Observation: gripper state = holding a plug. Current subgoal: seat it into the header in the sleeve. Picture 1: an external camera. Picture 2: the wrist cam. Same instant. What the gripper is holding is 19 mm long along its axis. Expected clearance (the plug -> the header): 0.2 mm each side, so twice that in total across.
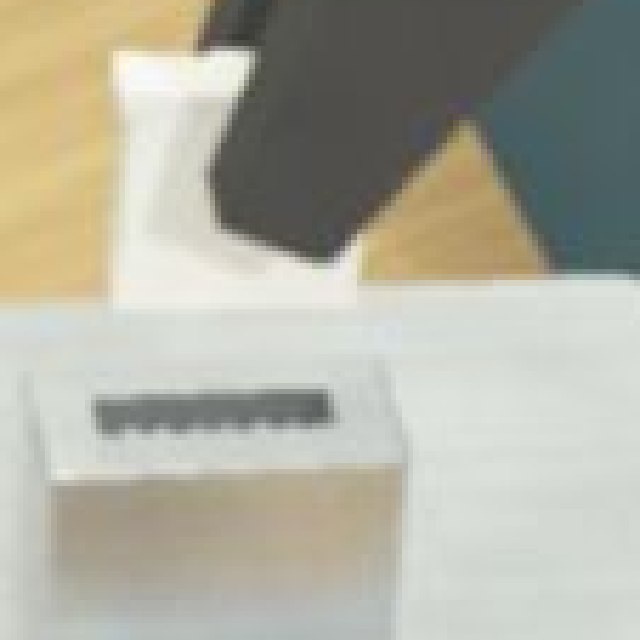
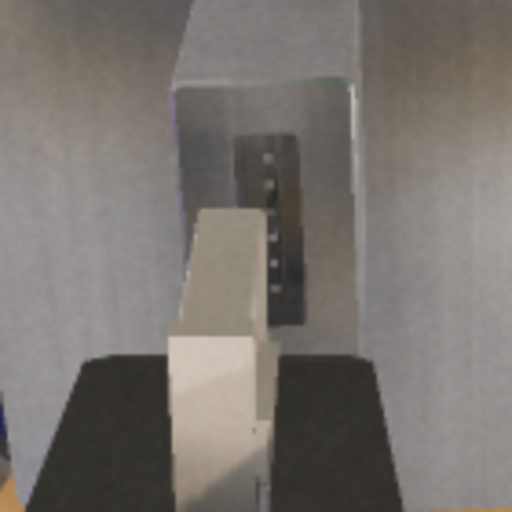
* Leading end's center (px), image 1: [229, 294]
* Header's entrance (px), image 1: [213, 411]
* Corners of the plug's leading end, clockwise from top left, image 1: [105, 274], [344, 277], [354, 313], [112, 311]
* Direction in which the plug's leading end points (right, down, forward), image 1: [-0.04, 0.84, 0.54]
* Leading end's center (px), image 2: [235, 307]
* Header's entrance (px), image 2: [270, 232]
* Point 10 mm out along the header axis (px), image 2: [263, 293]
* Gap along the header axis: 11.8 mm
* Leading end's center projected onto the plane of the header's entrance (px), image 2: [245, 235]
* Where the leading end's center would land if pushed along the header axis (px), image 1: [220, 427]
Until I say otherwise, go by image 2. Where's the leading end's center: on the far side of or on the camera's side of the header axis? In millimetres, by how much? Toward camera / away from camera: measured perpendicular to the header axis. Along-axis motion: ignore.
Far side, 0.5 mm
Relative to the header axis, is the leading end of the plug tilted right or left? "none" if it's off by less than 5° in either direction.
none
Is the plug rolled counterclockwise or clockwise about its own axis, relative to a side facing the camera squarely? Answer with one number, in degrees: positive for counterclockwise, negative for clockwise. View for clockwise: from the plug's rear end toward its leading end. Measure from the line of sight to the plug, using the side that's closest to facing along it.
8
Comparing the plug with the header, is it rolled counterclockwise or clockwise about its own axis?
Clockwise
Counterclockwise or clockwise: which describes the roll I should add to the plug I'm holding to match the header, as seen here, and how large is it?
Counterclockwise, 2°.
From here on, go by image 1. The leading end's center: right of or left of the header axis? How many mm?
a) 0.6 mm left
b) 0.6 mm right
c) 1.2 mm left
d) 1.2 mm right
b
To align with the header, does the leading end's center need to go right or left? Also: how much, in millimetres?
Left, 0.6 mm
